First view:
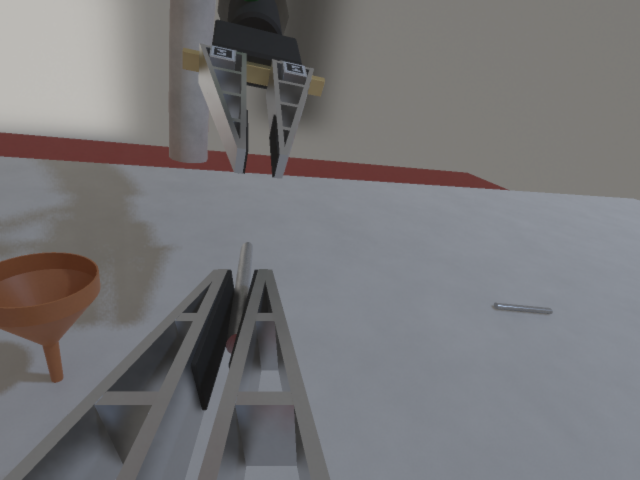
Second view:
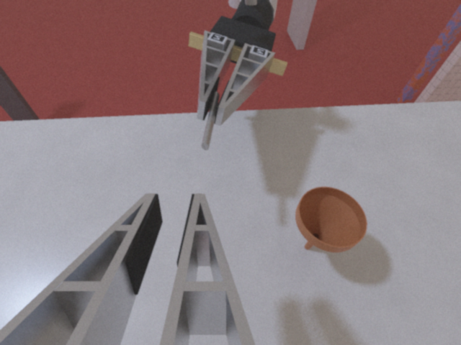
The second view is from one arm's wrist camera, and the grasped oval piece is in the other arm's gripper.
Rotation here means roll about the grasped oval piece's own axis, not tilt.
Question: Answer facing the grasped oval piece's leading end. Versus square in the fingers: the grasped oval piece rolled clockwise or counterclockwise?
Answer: counterclockwise
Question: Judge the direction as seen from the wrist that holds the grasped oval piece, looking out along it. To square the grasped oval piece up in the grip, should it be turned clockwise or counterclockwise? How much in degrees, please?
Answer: 21° counterclockwise
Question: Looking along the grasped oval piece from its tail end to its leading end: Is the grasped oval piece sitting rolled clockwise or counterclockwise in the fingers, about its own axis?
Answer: clockwise
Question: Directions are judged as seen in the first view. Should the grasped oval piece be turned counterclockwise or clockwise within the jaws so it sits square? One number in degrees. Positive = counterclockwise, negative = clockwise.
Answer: +21
